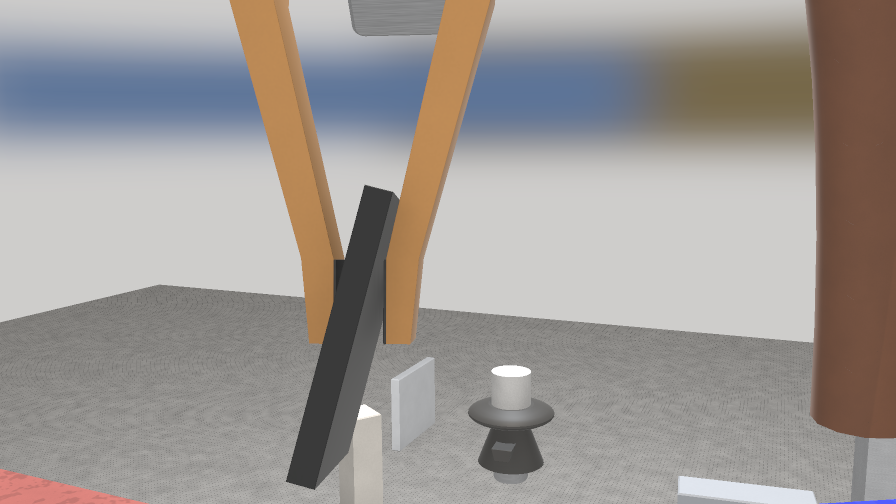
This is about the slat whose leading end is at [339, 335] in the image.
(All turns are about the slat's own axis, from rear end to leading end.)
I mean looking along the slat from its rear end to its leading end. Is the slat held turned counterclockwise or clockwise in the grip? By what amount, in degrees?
14° counterclockwise
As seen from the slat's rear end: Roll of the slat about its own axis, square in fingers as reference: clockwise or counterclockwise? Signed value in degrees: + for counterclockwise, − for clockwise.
14
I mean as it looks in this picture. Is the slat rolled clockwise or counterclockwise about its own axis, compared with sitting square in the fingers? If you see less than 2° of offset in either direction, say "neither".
Clockwise
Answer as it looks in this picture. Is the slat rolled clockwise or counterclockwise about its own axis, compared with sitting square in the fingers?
Clockwise
